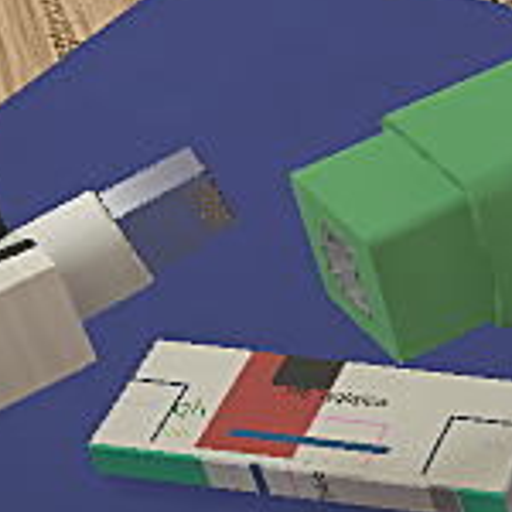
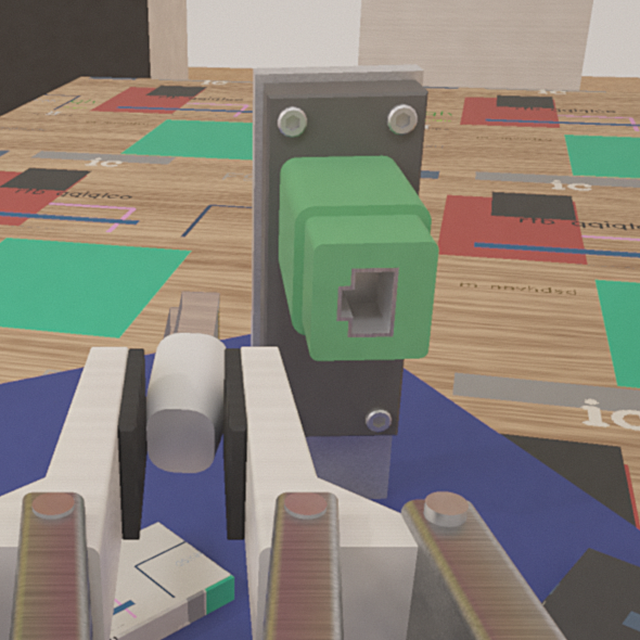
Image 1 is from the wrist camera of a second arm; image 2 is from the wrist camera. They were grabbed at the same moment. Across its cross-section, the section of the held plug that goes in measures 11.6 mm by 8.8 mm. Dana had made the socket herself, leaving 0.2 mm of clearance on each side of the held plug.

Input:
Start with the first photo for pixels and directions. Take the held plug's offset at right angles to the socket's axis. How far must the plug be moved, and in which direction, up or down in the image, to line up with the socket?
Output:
18.2 mm down
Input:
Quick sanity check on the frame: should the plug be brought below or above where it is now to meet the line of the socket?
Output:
Below
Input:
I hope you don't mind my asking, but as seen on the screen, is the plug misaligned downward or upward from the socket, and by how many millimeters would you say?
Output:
Upward, 18.2 mm
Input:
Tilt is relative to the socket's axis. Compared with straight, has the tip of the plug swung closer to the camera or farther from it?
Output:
closer
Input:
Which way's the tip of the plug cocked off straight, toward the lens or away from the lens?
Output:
Toward
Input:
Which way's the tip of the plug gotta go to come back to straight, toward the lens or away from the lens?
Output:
Away
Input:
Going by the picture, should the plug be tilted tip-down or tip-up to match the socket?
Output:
tip-down
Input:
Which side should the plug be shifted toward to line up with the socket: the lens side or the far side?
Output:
the lens side
